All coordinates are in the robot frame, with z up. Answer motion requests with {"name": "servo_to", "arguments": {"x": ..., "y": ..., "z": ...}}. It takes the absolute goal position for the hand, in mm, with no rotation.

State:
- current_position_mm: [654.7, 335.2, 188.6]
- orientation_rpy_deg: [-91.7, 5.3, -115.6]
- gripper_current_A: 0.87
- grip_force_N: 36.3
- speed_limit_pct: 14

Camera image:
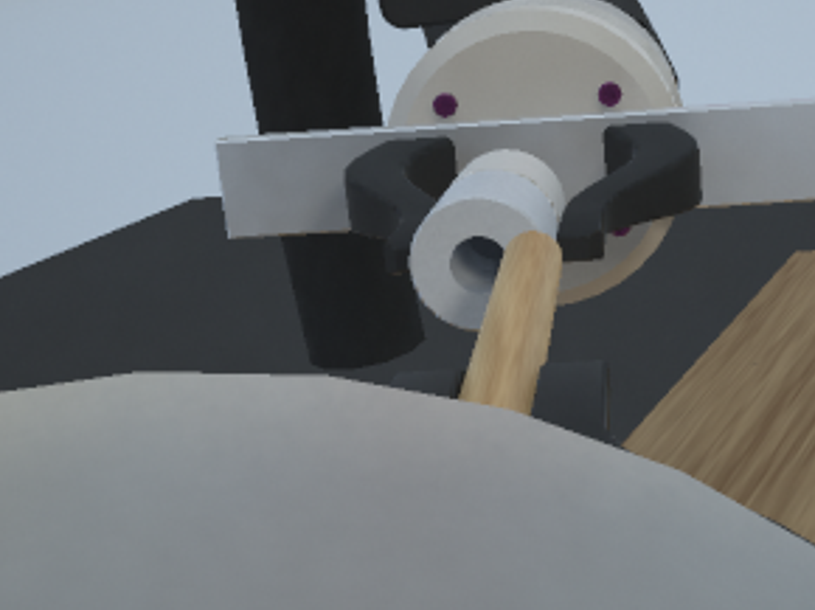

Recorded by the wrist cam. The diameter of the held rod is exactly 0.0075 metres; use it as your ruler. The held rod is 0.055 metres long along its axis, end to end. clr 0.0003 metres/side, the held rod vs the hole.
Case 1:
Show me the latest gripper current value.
0.87 A
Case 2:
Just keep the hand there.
{"name": "servo_to", "arguments": {"x": 654.7, "y": 335.2, "z": 188.6}}
